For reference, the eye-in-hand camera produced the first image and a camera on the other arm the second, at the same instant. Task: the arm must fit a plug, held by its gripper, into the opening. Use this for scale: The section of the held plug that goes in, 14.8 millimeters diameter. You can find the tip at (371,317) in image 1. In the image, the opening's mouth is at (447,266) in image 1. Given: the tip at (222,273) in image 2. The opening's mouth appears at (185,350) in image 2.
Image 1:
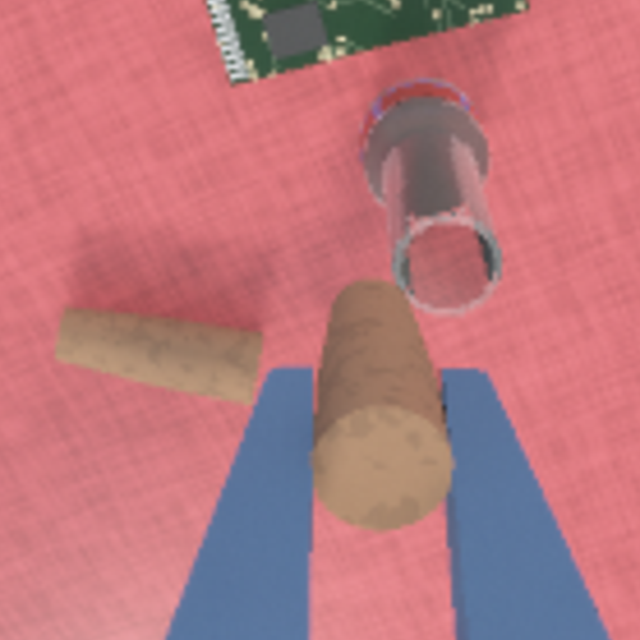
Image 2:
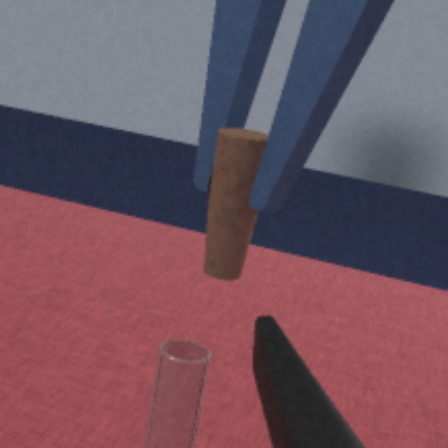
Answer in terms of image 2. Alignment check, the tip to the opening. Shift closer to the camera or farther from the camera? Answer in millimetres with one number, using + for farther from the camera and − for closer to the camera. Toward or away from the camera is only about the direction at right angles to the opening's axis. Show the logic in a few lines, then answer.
Image 2: tip at (222,273), opening at (185,350)
Image 1: tip at (371,317), opening at (447,266)
Let g be the gap along the axis, d the offset away from image 2's camera, and s the offset to the right in image 2
s ≈ 7.2 mm
In image 2 it looks 24.8 mm out along the axis: 0.91 g + 0.42 d - 0.01 s = 24.8
In image 1 it looks 4.8 mm out along the axis: 0.39 g + 0.85 d + 0.36 s = 4.8
Solving: g = 33.2 mm, d = -12.6 mm
=> 12.6
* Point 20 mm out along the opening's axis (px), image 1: (458,318)
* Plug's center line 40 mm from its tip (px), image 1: (381,458)
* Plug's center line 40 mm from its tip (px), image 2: (244,143)
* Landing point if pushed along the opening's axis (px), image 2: (204,371)
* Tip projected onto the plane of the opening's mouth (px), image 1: (365,229)
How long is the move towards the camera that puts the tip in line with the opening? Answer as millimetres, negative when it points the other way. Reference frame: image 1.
-8.1
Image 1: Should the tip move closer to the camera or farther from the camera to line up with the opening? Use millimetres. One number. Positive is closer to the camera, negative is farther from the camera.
-8.1
